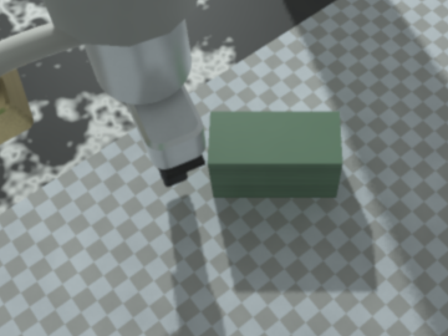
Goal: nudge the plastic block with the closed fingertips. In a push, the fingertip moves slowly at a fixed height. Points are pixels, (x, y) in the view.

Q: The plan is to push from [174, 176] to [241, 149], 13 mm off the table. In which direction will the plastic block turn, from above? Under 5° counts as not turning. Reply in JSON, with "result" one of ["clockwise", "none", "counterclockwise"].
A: {"result": "clockwise"}
